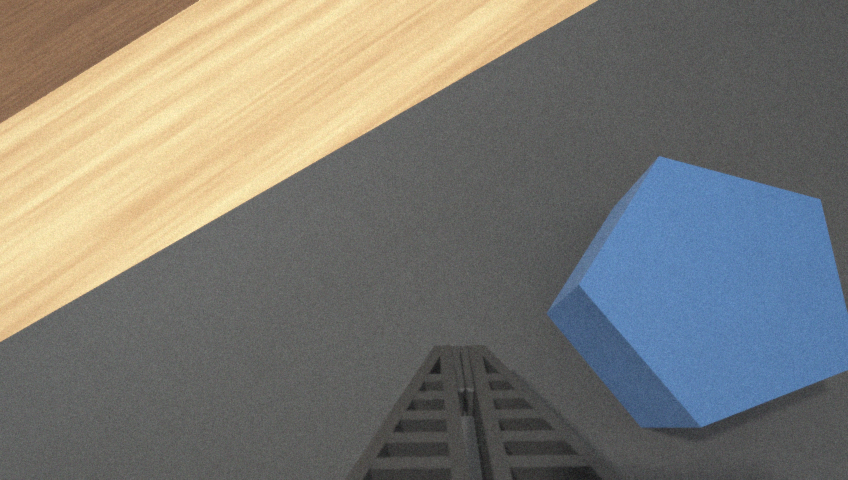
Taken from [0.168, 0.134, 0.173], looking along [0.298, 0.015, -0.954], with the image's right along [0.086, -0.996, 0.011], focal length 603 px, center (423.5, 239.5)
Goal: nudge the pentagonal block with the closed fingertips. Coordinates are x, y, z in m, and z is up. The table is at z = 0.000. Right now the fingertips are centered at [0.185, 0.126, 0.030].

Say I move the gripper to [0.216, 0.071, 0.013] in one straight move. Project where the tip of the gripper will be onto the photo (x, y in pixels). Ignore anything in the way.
[658, 268]

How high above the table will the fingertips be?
0.013 m

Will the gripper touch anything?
Yes.

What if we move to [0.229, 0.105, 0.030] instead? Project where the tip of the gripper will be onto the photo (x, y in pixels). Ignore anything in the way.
[550, 190]

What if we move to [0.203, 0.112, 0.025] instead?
[516, 293]

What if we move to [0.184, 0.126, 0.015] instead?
[454, 367]

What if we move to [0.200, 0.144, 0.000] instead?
[391, 311]
